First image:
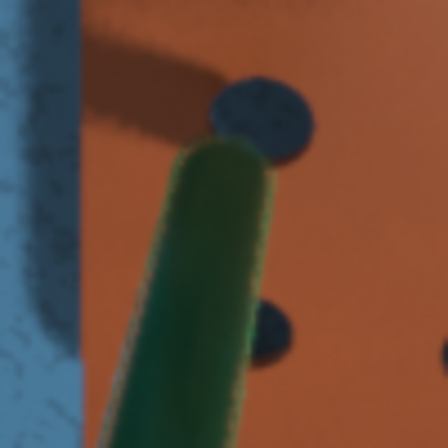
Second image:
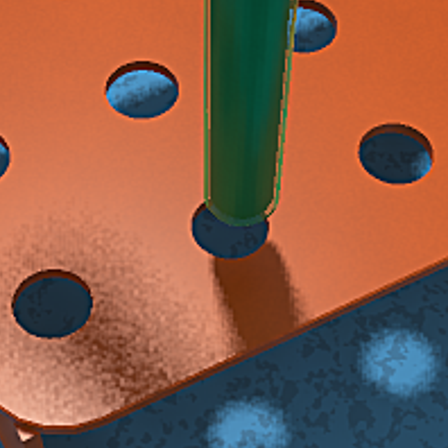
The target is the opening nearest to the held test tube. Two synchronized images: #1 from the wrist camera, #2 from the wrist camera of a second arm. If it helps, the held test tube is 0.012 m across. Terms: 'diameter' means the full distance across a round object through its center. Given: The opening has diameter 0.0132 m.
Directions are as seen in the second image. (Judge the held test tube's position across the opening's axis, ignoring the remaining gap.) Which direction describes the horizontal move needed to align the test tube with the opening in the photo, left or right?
Left
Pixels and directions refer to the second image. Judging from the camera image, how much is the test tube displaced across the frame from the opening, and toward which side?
2 mm toward the right
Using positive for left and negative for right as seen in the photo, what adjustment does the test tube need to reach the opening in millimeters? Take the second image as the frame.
+2 mm
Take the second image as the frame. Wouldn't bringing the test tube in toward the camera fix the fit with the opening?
No
